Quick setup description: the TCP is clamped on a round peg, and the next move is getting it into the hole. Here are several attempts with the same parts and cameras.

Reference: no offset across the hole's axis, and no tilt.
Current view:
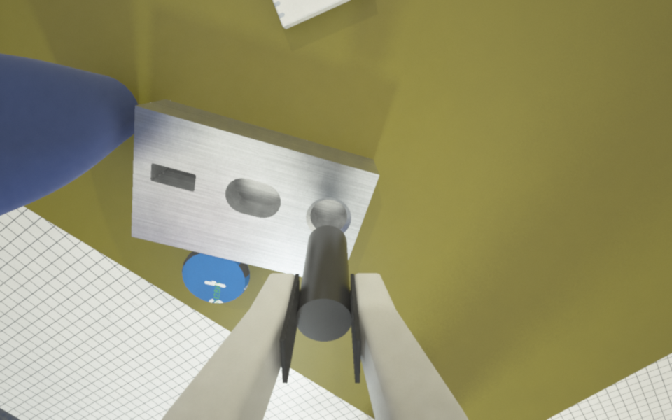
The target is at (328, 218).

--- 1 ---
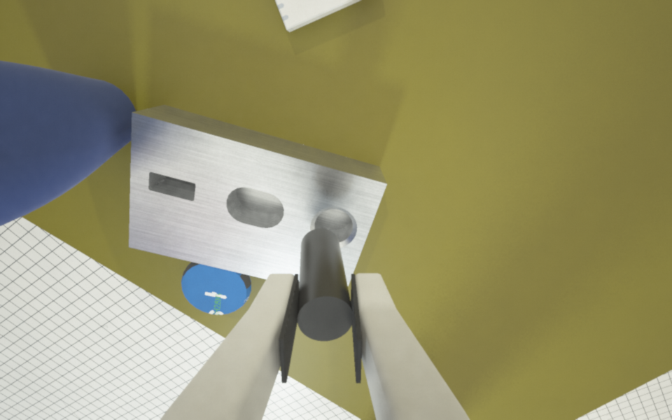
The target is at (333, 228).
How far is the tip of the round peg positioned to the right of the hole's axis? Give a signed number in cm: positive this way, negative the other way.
-0.58

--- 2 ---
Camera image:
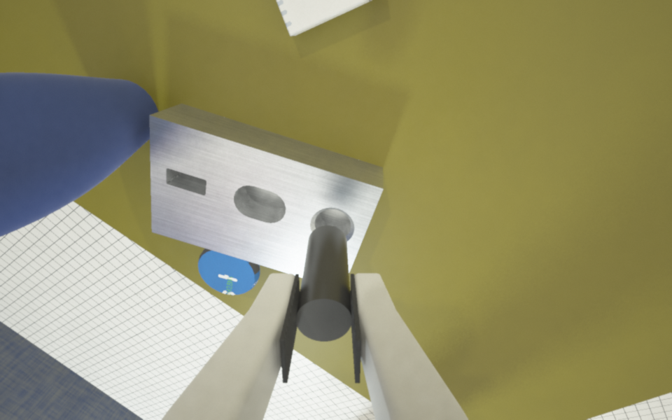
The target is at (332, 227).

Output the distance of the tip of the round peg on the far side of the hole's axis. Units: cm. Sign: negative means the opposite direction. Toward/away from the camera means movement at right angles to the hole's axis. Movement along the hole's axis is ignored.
-0.72

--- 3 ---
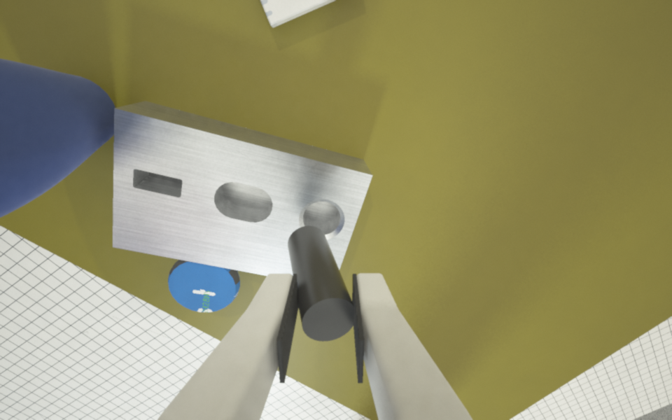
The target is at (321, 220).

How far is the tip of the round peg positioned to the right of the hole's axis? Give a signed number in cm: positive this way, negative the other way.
-0.73

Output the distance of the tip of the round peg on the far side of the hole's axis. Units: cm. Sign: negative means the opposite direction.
-0.03

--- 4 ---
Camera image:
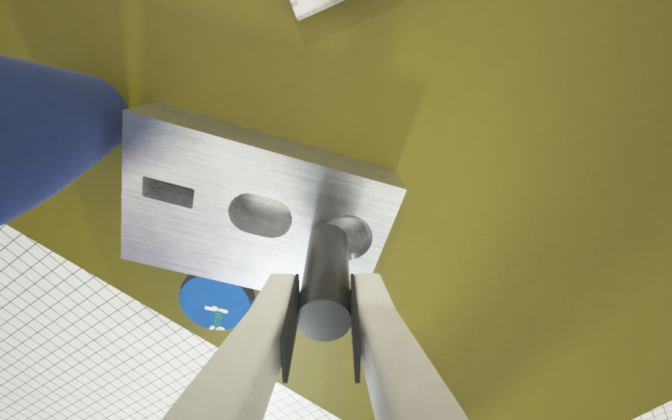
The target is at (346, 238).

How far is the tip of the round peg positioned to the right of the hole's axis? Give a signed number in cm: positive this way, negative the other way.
-0.81

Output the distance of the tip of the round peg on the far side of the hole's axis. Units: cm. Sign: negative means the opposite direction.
0.02

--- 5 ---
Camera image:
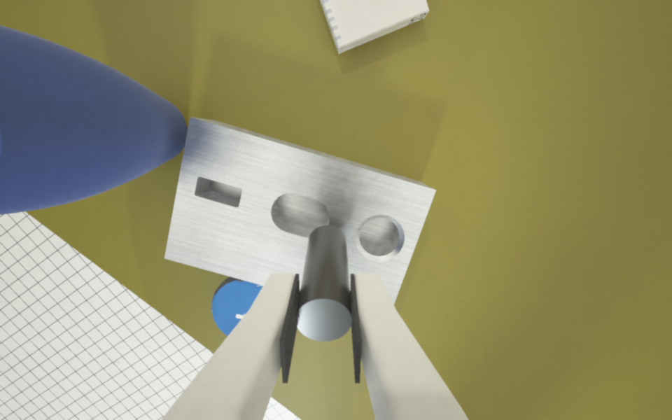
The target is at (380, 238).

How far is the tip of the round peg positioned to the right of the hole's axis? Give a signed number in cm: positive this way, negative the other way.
-2.40

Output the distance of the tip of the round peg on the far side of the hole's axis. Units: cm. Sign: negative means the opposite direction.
-0.47

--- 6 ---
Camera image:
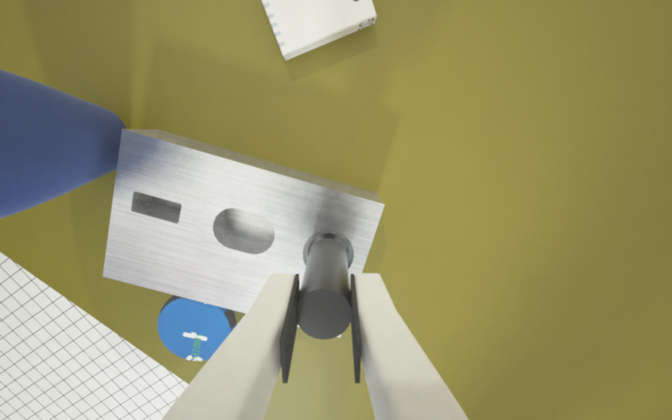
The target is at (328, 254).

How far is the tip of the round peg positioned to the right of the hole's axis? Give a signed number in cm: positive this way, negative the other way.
-0.01

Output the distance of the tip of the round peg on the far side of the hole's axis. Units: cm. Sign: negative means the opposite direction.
0.03

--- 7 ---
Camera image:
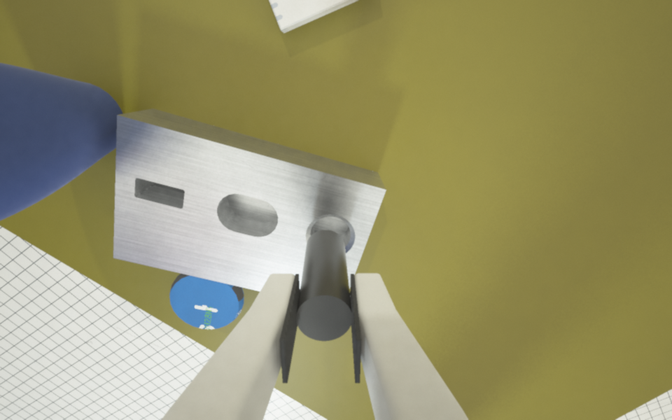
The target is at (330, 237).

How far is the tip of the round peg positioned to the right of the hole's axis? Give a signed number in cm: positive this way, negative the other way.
-0.21

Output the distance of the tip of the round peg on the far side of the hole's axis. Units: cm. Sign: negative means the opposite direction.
0.09
